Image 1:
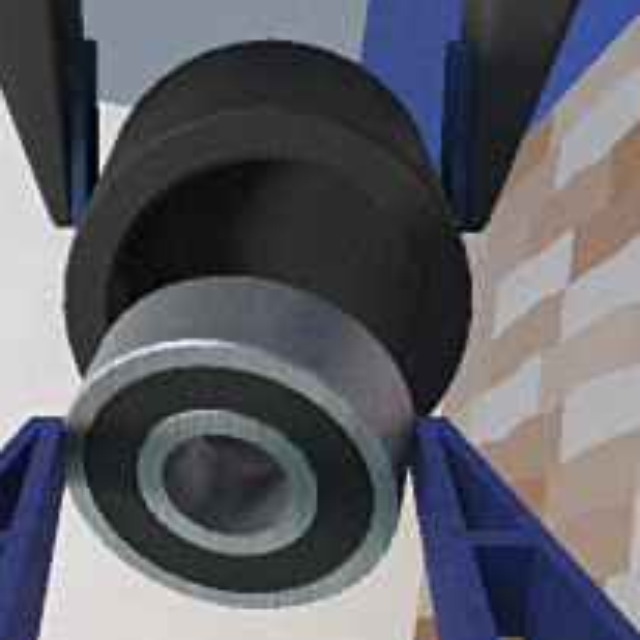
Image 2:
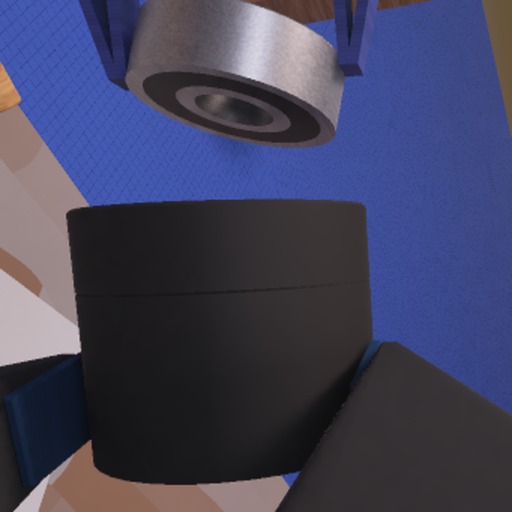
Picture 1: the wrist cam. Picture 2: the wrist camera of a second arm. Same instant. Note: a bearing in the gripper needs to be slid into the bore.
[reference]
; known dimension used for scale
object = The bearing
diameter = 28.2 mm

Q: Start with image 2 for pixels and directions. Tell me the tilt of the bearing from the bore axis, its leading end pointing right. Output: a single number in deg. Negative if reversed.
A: -14

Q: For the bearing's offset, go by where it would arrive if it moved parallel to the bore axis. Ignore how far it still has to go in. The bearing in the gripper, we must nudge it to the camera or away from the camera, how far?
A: To the camera, 3.7 mm.

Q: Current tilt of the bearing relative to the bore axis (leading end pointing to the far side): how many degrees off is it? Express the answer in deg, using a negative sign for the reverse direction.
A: -9

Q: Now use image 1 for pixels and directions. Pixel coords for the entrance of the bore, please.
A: x=267, y=312

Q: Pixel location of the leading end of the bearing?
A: x=250, y=416

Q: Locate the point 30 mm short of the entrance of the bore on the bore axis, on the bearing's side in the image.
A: x=264, y=463

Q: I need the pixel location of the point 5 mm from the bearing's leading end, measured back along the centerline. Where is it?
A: x=237, y=452

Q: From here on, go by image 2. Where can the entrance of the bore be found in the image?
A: x=223, y=208

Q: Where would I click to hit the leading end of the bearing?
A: x=234, y=110

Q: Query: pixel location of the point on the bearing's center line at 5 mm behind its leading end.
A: x=240, y=76

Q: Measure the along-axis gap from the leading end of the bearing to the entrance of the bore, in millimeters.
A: 13.5 mm

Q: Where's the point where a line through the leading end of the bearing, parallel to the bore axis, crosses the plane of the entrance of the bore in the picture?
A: x=242, y=209

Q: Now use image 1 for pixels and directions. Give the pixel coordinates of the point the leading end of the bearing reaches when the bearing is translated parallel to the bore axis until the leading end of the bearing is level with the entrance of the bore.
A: x=252, y=353
